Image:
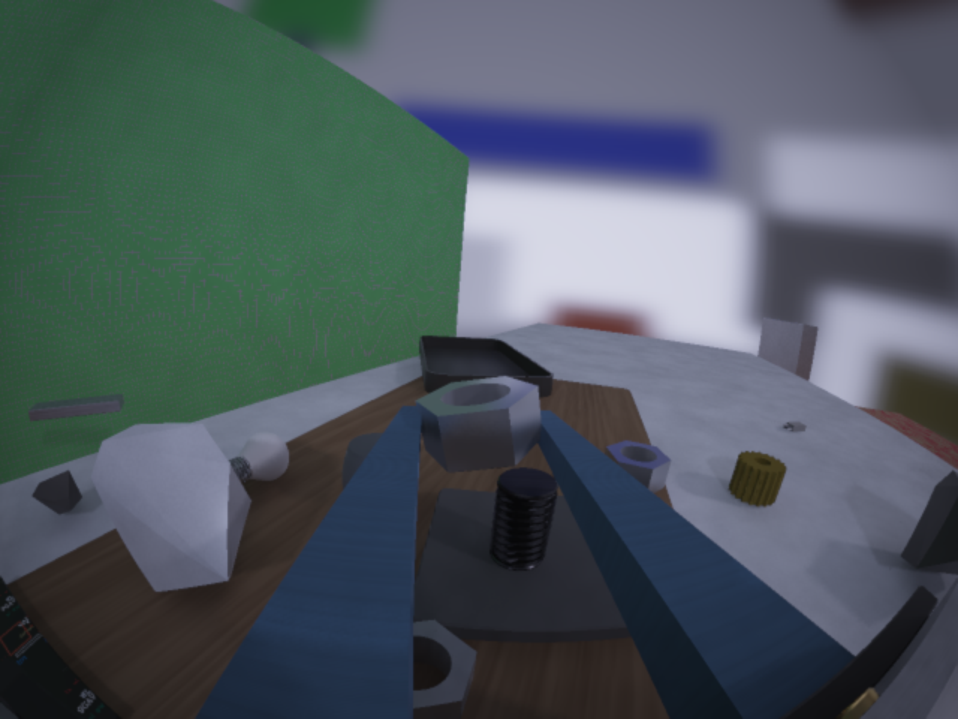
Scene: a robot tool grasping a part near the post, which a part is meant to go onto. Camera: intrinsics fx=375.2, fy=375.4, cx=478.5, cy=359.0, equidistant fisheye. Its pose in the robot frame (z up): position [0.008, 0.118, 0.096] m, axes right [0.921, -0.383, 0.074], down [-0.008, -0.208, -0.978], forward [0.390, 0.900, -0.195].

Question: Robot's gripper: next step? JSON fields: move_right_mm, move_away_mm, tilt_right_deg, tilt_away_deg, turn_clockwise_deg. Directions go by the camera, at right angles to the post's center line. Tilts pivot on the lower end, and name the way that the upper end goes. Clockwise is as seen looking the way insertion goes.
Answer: {"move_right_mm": 15.2, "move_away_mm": -2.0, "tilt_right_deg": 12, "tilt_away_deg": 2, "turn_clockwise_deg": 0}
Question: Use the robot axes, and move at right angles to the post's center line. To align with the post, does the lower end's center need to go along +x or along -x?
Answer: +x
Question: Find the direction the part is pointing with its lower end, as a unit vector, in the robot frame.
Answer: [0.20, -0.07, -0.98]
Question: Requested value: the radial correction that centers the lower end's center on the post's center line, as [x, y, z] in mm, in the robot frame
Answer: [12.3, -9.2, 0.0]
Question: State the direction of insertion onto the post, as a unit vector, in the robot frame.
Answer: [0.00, 0.00, -1.00]
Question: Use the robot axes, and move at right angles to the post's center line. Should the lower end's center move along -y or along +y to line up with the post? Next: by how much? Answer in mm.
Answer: -y, 9 mm
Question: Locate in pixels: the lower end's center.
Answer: x=483, y=445
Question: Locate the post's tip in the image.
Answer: x=528, y=480
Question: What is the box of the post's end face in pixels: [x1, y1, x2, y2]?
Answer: [499, 467, 556, 495]
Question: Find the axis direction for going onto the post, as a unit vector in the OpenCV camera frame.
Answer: [-0.07, 0.98, 0.19]
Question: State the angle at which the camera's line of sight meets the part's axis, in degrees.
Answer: 65.2°
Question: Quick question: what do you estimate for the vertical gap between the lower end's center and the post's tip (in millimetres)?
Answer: 10 mm
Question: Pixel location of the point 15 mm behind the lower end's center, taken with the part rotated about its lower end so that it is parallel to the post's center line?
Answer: x=487, y=399
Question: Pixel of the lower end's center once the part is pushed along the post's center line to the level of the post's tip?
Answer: x=481, y=472
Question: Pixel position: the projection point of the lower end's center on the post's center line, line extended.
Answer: x=532, y=453
